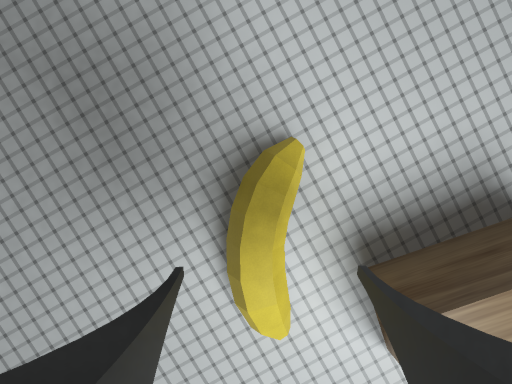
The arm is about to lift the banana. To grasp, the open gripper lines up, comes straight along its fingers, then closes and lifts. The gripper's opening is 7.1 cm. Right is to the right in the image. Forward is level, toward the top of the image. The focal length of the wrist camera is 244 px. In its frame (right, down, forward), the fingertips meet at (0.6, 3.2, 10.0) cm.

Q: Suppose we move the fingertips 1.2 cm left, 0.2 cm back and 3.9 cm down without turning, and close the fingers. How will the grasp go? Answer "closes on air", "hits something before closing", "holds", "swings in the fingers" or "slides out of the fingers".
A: holds

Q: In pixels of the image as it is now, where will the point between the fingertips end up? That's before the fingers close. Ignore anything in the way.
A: (245, 247)

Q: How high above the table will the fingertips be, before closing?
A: 1.1 cm

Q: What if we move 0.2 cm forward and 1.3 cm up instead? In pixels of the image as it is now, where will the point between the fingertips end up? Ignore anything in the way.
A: (274, 278)

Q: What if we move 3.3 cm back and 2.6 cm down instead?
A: (266, 311)

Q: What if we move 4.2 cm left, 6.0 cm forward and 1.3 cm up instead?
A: (150, 112)

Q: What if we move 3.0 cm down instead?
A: (266, 248)

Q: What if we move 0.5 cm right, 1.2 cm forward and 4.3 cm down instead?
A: (274, 220)
